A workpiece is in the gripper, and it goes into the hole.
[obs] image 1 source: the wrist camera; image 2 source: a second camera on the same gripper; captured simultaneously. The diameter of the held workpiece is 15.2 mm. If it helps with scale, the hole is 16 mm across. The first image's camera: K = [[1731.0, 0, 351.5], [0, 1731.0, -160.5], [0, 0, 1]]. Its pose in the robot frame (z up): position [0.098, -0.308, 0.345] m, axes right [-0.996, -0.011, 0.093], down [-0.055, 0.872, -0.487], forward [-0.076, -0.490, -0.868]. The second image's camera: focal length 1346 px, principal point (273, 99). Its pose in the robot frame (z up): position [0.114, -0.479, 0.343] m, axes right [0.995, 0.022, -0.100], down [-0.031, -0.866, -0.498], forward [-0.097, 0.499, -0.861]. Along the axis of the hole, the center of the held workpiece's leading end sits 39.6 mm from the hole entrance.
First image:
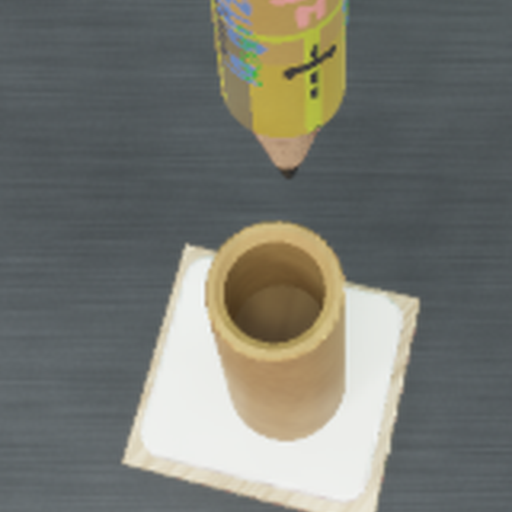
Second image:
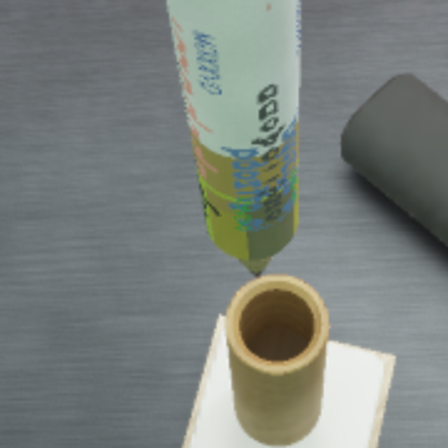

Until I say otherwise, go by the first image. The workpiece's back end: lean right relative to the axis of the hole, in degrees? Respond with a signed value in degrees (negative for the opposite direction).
1
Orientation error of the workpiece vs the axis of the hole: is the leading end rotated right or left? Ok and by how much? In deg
1° left
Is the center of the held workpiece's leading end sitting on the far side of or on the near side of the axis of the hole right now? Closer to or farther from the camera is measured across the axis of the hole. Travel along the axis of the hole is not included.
far side
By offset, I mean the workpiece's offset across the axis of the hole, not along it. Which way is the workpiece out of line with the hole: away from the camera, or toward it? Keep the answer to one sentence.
It is out of line away from the camera.
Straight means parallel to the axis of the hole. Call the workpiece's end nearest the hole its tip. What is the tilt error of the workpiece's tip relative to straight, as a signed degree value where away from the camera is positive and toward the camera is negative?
-3°
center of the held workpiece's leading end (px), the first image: (288, 173)
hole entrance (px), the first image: (274, 289)
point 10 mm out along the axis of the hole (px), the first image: (271, 270)
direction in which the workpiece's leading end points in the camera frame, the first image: [-0.01, 0.55, 0.83]
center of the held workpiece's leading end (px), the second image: (256, 273)
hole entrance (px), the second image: (277, 322)
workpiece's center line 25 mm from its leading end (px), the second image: (252, 224)
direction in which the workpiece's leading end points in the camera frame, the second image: [0.02, 0.43, 0.90]
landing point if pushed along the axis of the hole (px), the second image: (260, 343)
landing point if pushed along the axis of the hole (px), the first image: (297, 260)
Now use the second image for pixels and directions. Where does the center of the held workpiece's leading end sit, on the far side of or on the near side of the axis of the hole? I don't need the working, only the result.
near side
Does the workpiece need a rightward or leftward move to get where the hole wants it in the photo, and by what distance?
Rightward, 3.6 mm
